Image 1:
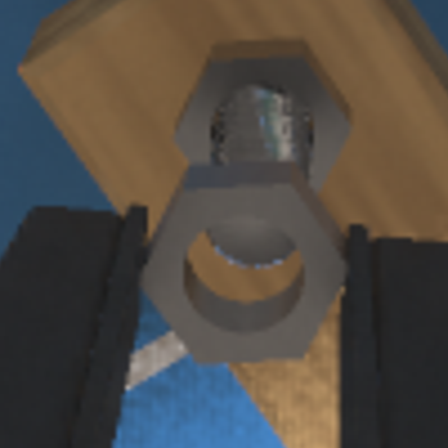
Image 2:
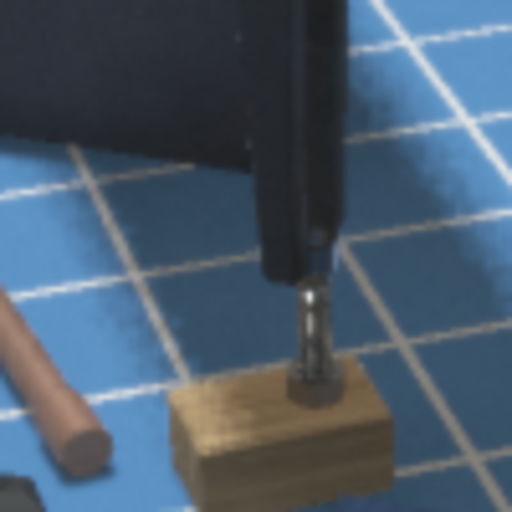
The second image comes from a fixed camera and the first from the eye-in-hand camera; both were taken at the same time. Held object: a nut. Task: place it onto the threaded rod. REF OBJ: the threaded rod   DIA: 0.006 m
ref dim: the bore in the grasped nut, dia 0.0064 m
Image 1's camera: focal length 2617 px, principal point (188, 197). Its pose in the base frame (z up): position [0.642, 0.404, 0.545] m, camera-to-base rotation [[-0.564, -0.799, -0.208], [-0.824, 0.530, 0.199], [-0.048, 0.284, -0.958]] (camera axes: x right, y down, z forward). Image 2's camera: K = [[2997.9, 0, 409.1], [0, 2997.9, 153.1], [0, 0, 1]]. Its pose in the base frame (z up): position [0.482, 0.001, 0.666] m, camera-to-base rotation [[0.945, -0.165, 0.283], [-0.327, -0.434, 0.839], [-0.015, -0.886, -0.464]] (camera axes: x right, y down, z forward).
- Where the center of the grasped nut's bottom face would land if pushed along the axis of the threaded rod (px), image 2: (310, 279)
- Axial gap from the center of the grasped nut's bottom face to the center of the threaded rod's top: 3.3 mm
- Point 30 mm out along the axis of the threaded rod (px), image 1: (239, 418)
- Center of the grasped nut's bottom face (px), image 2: (310, 262)
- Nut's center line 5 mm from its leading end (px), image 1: (243, 274)
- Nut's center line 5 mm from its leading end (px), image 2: (309, 237)
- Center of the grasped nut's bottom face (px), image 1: (246, 245)
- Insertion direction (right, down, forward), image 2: [0.02, 0.89, 0.46]
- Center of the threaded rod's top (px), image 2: (312, 280)
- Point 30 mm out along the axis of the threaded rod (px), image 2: (307, 125)
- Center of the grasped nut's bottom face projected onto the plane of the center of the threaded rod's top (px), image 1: (247, 228)
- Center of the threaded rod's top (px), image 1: (255, 218)
